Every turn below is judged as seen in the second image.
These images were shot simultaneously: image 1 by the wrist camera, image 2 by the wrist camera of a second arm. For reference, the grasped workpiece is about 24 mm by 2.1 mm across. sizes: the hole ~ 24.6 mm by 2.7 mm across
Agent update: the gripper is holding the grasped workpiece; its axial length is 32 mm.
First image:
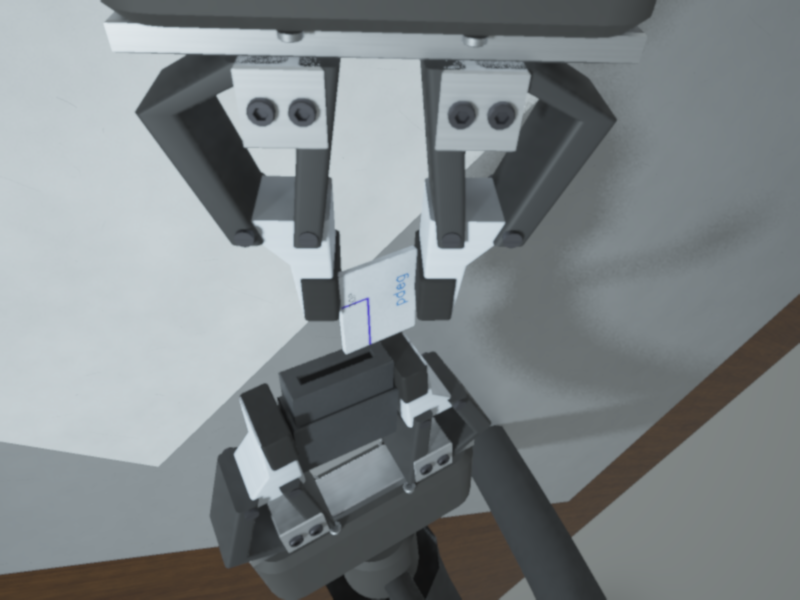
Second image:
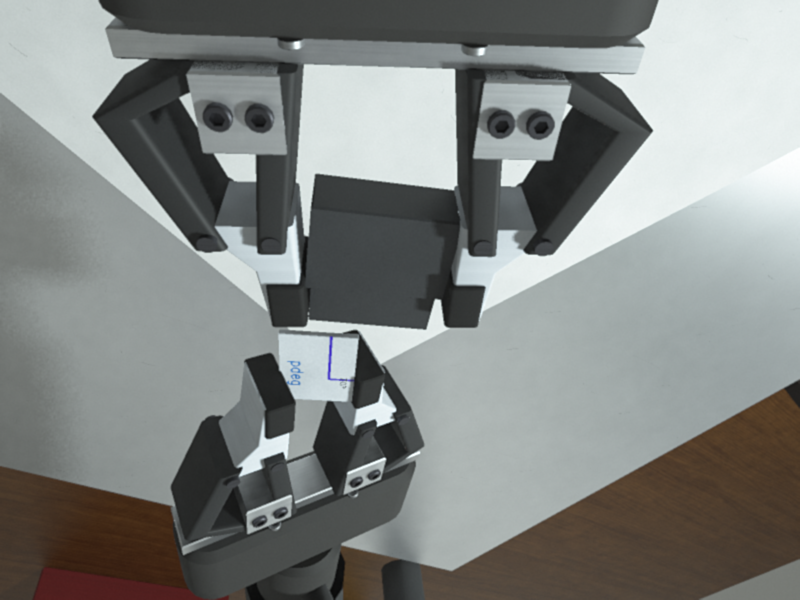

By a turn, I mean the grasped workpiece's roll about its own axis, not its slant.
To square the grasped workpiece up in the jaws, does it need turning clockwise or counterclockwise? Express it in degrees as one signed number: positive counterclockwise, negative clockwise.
+27
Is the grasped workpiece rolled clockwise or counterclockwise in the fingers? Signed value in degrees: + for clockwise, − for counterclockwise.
+27
